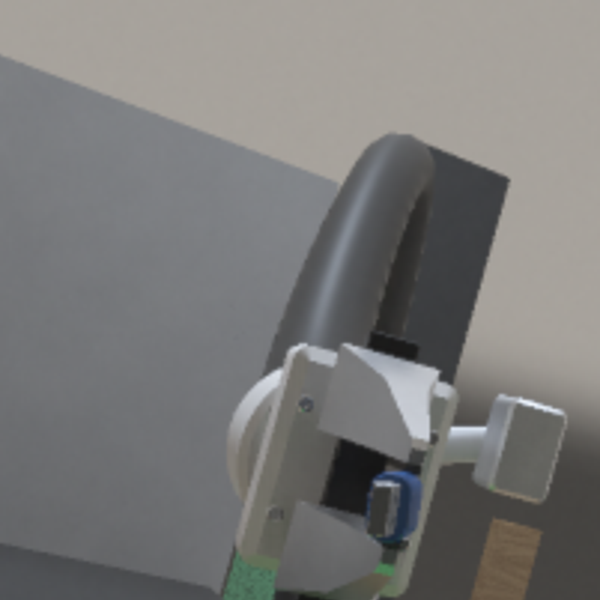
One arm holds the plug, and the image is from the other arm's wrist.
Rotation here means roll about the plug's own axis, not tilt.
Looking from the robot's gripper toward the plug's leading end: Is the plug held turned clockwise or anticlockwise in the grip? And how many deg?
clockwise, 6.8°
